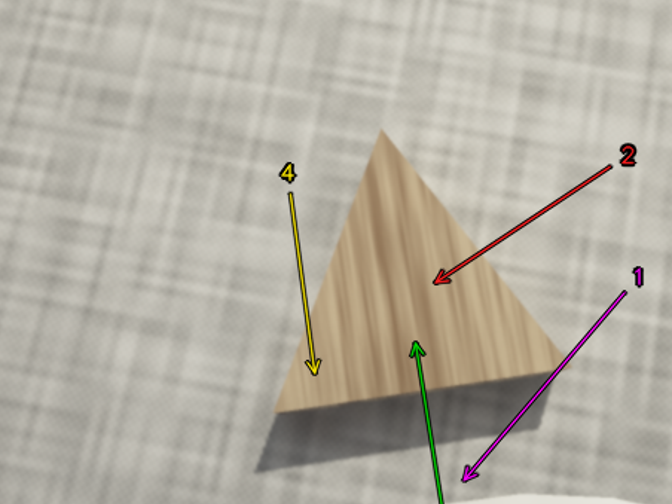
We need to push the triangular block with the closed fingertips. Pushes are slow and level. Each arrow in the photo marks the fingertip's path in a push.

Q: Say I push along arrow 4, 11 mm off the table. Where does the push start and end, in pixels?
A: From [290, 193] to [314, 372]

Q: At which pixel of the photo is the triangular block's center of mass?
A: [407, 304]

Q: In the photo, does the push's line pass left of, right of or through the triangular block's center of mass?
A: Left of it

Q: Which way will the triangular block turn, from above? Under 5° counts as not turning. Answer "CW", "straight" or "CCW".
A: CCW
